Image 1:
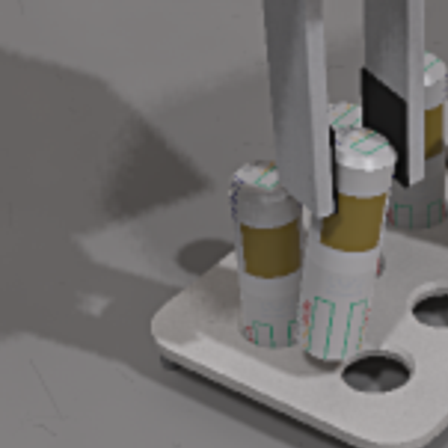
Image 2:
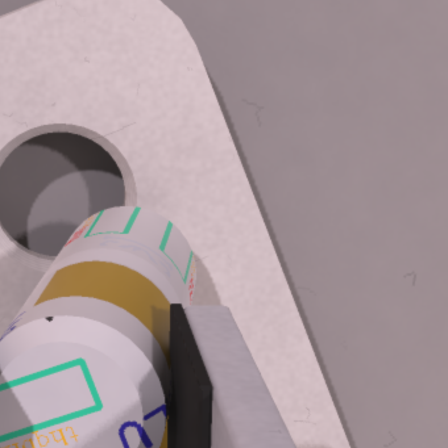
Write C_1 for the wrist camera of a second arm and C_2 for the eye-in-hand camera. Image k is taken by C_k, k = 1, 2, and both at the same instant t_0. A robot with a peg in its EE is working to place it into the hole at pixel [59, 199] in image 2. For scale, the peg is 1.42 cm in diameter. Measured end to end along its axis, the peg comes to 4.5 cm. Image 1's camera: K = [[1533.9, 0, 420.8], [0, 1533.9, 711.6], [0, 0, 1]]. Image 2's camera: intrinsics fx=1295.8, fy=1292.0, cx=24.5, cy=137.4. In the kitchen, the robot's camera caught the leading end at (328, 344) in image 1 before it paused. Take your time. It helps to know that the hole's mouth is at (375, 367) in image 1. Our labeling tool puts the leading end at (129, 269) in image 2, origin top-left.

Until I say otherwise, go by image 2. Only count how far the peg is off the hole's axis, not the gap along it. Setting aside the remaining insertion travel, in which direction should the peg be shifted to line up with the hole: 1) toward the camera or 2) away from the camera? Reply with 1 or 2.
1

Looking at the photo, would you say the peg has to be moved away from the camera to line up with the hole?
No

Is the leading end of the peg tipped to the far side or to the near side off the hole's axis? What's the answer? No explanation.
far side

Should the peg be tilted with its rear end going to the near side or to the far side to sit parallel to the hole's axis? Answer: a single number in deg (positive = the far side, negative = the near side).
4.9

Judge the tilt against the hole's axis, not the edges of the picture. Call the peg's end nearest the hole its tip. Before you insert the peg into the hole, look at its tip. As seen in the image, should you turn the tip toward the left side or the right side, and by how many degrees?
The left side, 9.7 degrees

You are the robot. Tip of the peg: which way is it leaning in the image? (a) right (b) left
a
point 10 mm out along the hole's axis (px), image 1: (374, 327)
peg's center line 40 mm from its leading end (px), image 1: (355, 166)
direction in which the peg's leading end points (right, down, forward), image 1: [-0.17, 0.66, 0.73]
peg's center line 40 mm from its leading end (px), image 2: (75, 394)
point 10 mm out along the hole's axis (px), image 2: (62, 222)
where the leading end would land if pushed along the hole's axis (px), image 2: (126, 256)
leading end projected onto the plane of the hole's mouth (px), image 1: (329, 363)
